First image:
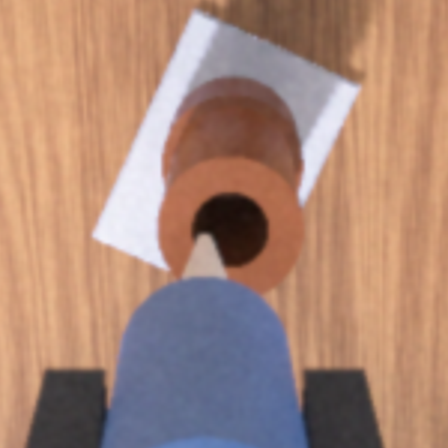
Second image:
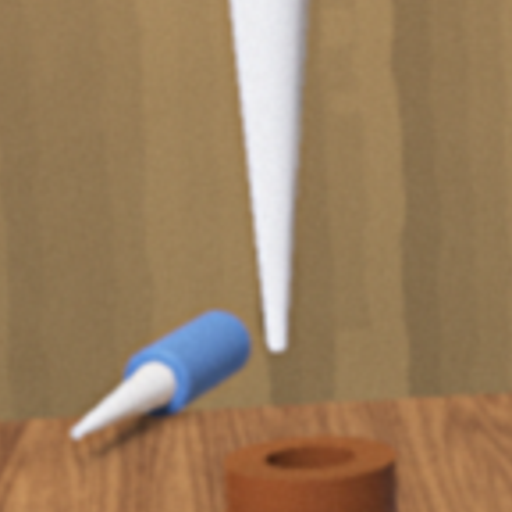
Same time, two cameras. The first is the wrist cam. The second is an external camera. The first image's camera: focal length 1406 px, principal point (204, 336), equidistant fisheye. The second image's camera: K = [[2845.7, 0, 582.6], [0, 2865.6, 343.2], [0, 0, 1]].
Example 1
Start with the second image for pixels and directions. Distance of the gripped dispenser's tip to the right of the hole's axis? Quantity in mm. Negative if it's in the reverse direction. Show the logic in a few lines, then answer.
Tip at (278, 347), hole at (310, 457)
Gap along the axis ≈ 13.1 mm
Pushed straight in, it lands at (283, 455)
Its miss has a component of 26.7 px to the left
Scale that way ≈ 8.49 px/mm
Offset = 26.7 / 8.49 = 3.1 mm
Final answer: -3.1

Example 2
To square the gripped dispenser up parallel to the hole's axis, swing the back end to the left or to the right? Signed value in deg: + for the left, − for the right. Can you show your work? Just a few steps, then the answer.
Tip at (278, 347)
30 mm back along its center line: (272, 91)
If it were straight, that would be at (265, 91)
The difference has a component of 6.7 px to the right
At about 8.72 px/mm, that's 6.7 / 8.72 = 0.8 mm
Its back end leans asin(0.8 / 30) = 2° that way, so its tip points to the left
Final answer: 2

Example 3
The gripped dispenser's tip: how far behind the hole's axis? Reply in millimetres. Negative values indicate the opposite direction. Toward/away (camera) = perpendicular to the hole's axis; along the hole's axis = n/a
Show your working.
The second image: tip at (278, 347), hole at (310, 457)
The first image: tip at (204, 241), hole at (230, 230)
Let g be the gap along the axis, d the offset away from the second image's camera, and s the offset to the right in the second image
s ≈ -3.1 mm
In the second image it looks 13.1 mm out along the axis: 0.97 g + 0.26 d = 13.1
In the first image it looks 1.6 mm out along the axis: 0.23 g - 0.97 d - 0.05 s = 1.6
Solving: g = 13.1 mm, d = 1.6 mm
Final answer: 1.6

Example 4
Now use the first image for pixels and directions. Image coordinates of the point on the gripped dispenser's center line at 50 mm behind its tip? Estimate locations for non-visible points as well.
(204, 368)

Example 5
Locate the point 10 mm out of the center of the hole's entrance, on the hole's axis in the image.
(229, 248)

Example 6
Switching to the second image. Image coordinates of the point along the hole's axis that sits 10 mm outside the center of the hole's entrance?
(306, 374)

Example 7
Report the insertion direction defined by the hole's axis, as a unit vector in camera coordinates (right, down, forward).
[0.02, 0.98, 0.22]

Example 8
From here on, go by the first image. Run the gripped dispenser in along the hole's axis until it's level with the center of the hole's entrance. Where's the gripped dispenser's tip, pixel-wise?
(207, 218)

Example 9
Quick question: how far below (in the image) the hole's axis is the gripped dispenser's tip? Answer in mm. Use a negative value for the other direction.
-1.6

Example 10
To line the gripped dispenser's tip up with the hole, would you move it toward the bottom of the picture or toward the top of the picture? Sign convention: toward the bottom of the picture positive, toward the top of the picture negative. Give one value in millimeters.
1.6
